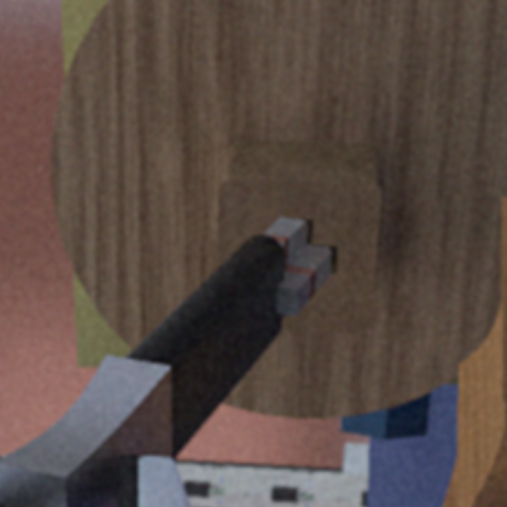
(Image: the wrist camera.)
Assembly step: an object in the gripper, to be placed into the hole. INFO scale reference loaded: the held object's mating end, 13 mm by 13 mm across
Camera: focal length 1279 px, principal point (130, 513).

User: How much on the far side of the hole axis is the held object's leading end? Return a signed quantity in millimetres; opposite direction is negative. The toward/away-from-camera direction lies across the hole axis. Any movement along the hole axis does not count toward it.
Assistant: -6
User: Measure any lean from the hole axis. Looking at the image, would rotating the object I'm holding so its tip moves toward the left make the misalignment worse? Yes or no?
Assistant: No
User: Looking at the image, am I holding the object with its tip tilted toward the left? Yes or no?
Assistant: No
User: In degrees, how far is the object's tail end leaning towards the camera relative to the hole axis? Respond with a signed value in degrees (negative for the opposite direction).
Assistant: -1
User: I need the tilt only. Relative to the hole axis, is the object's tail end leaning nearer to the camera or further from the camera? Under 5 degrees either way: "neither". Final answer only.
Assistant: neither
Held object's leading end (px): (296, 252)
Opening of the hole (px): (296, 258)
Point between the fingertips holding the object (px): (67, 474)
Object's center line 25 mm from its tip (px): (242, 310)
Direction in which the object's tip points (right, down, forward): [0.41, -0.50, 0.76]
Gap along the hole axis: 13 mm
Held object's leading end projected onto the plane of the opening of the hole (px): (299, 224)
